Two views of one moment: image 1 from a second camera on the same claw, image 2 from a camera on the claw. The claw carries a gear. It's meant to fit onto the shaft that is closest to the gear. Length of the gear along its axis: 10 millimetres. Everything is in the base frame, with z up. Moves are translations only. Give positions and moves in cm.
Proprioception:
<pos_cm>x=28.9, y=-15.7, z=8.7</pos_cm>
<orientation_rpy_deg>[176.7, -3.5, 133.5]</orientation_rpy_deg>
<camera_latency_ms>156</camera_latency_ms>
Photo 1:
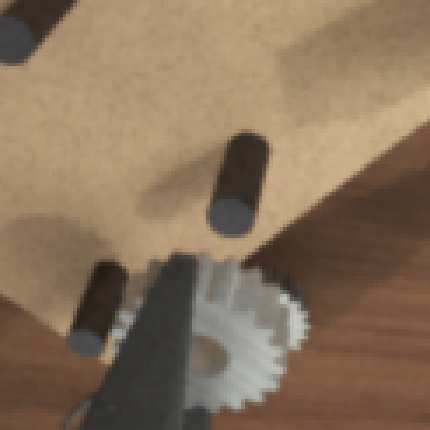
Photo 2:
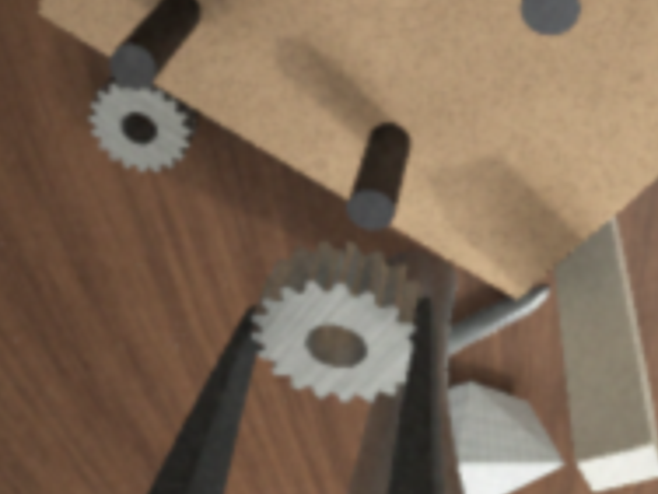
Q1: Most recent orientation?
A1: [176.7, -3.5, 133.5]
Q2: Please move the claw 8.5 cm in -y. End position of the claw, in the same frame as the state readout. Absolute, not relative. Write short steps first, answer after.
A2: Now at x=28.9, y=-15.7, z=8.7
Move by x=0.0, y=-8.5, z=0.0
x: 28.9 + 0.0 = 28.9
y: -15.7 - 8.5 = -24.2
z: 8.7 + 0.0 = 8.7
Final answer: x=28.9, y=-24.2, z=8.7
